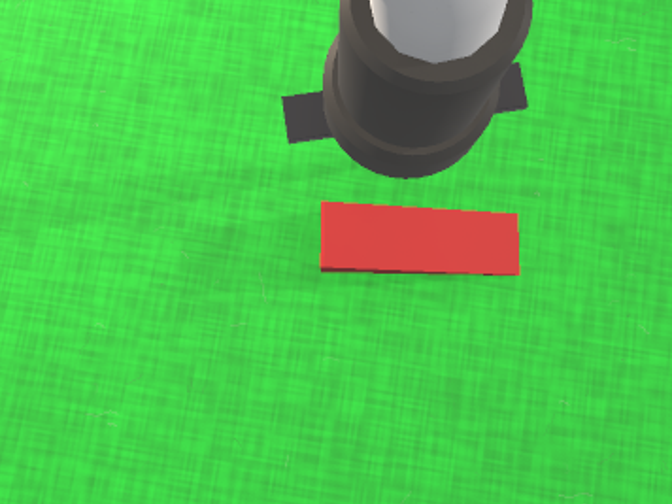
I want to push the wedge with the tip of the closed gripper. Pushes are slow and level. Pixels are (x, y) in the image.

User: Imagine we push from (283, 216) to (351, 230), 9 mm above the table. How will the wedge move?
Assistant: It slides along with almost no turn.
